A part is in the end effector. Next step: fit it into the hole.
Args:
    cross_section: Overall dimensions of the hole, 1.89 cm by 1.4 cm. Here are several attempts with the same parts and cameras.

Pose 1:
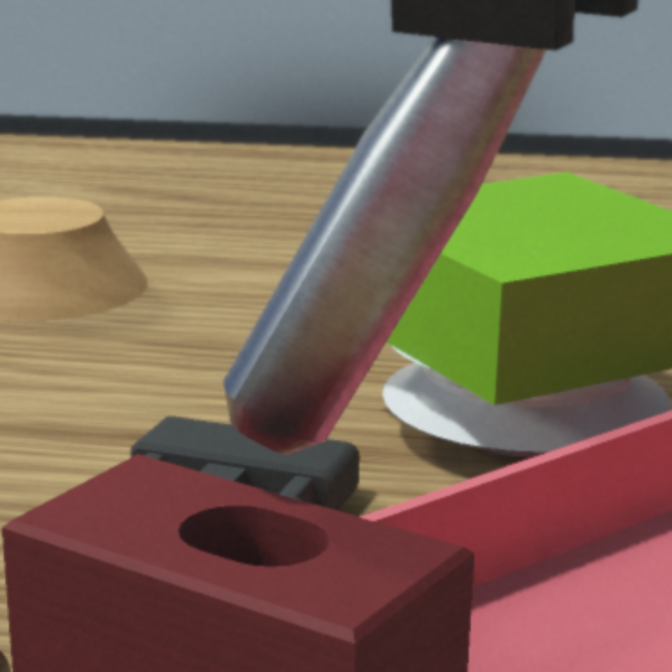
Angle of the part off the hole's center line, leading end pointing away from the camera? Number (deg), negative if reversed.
3.7

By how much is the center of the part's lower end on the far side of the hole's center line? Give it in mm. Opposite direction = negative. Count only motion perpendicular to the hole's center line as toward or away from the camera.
14.8

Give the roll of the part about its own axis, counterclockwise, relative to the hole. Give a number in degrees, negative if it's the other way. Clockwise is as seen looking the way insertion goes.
29.4

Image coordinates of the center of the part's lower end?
(260, 434)

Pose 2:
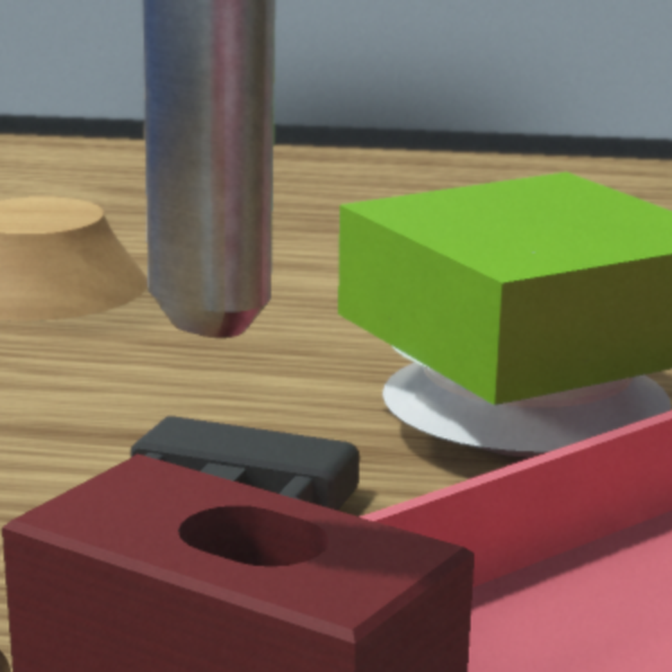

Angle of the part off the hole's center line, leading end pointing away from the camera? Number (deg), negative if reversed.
0.5

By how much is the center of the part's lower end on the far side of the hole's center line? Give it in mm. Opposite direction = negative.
0.8

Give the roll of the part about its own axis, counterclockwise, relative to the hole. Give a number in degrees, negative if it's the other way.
-2.6

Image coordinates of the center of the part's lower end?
(209, 326)

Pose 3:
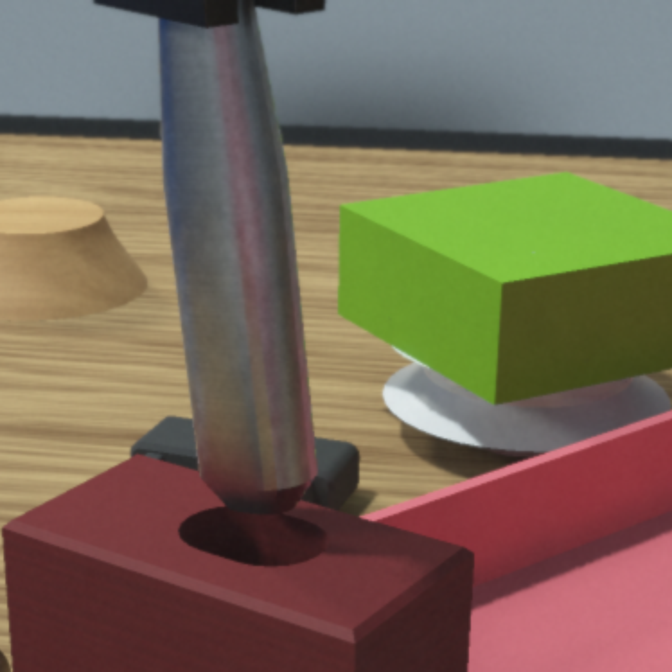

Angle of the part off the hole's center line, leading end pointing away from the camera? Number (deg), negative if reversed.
-4.3

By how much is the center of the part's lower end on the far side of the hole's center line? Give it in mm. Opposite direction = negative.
2.0

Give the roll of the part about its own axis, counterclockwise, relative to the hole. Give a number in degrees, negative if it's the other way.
1.0

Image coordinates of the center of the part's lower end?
(261, 504)

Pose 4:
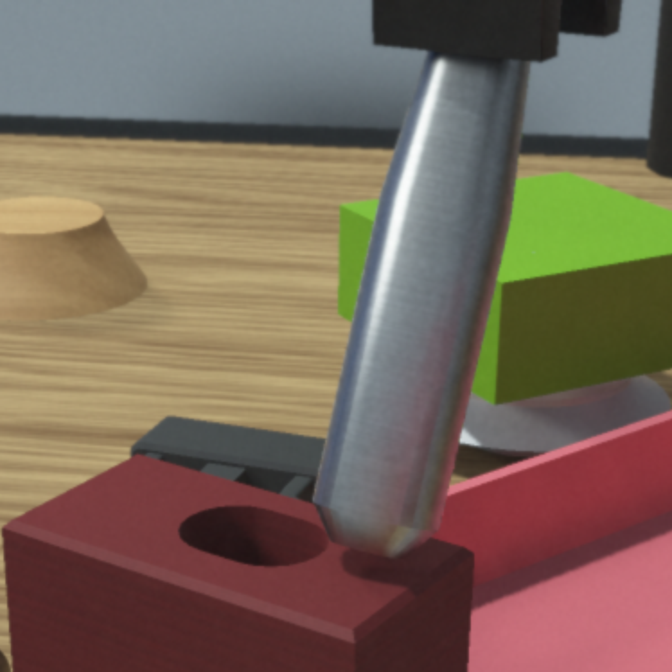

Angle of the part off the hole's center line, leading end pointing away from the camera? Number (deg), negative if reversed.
-18.6

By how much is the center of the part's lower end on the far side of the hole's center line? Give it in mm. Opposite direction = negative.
-8.7

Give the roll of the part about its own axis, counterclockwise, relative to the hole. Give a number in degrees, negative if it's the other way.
12.7

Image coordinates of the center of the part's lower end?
(367, 549)

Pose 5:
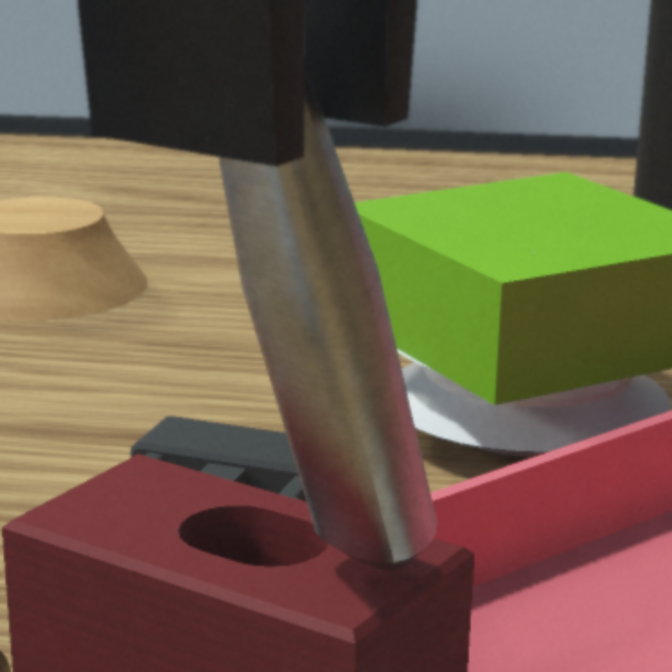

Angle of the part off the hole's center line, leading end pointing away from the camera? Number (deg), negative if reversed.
19.9

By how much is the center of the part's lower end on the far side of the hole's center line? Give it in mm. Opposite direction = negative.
-8.6

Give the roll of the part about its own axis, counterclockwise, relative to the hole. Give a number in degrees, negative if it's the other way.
-4.8

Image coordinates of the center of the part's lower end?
(381, 547)

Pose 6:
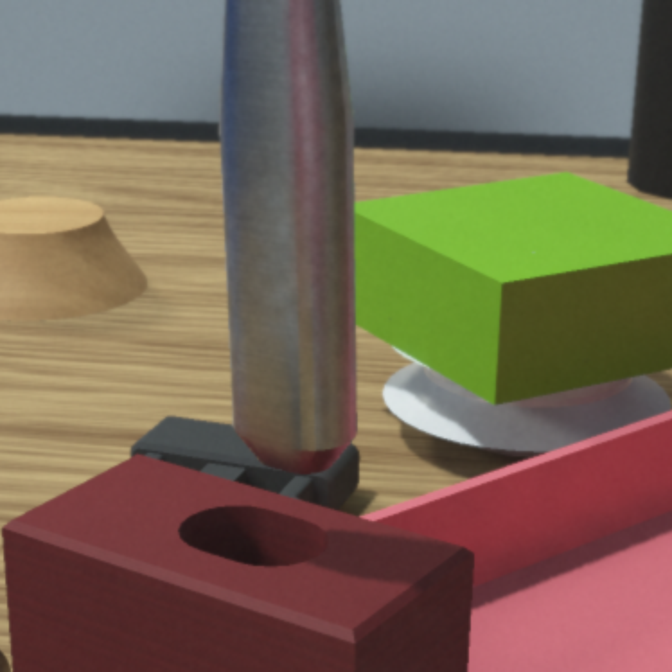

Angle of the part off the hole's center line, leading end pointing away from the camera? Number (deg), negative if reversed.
0.6

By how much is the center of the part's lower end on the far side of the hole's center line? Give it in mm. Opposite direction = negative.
-3.3

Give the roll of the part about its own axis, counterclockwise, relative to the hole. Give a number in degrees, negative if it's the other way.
0.0

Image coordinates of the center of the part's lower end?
(295, 460)

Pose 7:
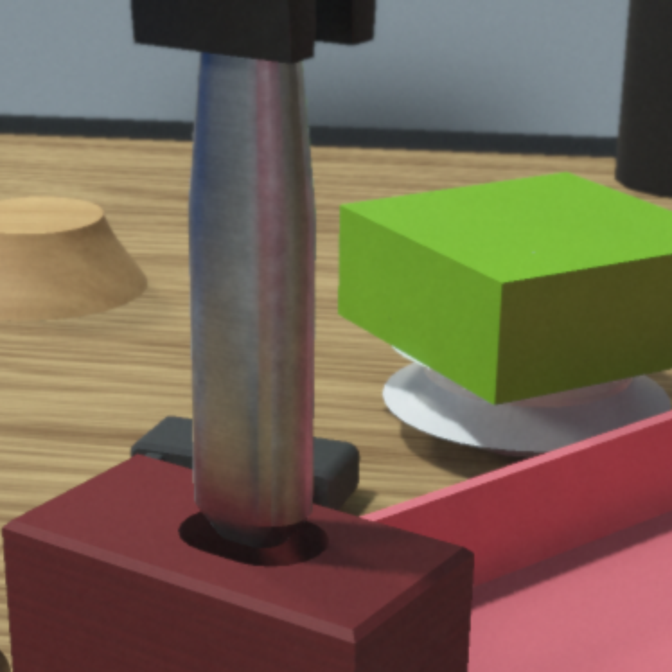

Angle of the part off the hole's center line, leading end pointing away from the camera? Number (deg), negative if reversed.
0.0

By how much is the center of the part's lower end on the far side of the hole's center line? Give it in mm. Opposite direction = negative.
0.0

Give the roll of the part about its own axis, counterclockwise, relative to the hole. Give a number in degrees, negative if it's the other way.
0.0

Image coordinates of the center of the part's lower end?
(253, 533)

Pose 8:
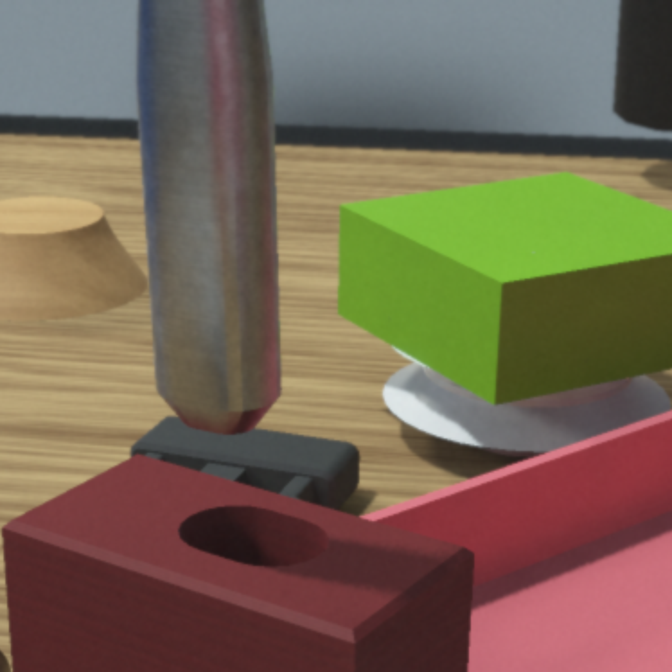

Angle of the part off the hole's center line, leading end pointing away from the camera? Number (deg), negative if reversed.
2.9

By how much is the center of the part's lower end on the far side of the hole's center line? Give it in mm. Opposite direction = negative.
-2.5

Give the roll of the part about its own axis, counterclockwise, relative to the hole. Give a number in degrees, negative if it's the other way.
5.8

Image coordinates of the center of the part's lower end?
(219, 421)
